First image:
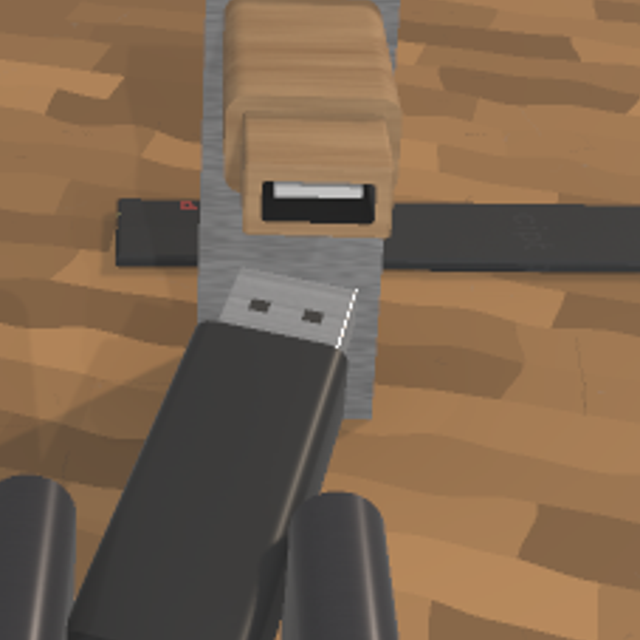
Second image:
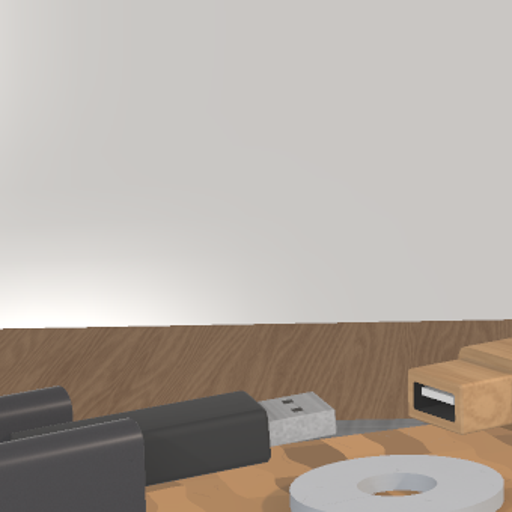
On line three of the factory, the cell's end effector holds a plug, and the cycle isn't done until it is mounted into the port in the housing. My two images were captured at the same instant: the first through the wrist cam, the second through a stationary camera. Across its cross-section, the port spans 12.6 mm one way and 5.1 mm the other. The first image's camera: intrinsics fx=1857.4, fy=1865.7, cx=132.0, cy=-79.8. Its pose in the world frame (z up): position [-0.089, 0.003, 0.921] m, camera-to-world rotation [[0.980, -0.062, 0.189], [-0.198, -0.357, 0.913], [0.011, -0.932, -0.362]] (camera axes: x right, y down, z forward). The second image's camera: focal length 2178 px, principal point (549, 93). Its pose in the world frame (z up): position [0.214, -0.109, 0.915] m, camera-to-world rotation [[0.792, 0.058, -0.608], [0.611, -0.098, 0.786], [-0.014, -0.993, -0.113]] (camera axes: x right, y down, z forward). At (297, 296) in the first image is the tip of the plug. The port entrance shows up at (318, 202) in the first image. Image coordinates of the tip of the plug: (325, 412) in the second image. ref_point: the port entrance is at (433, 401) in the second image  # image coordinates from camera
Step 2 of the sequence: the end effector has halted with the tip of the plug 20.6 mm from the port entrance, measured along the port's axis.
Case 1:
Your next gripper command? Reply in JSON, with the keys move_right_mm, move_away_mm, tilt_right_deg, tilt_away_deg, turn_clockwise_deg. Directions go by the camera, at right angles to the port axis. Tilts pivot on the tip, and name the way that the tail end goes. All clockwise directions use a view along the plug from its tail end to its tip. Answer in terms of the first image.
{"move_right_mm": 3.1, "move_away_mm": 1.5, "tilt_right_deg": 15, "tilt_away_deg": -2, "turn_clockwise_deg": -1}
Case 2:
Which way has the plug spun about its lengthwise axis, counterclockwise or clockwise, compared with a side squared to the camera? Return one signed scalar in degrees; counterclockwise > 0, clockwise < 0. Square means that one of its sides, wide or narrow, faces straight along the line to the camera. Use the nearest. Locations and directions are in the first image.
13
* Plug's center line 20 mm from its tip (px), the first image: (249, 424)
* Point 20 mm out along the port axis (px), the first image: (329, 303)
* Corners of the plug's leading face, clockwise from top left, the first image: (240, 265), (358, 289), (354, 326), (238, 302)
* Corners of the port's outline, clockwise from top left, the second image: (412, 381), (454, 394), (455, 423), (413, 409)
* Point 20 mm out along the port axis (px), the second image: (338, 421)
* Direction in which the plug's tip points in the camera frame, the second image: [0.91, -0.12, 0.39]
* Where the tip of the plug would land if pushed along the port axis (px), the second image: (423, 392)
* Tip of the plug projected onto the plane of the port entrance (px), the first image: (289, 193)
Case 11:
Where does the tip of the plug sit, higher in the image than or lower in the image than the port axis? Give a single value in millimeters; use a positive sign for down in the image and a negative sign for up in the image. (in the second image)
-2
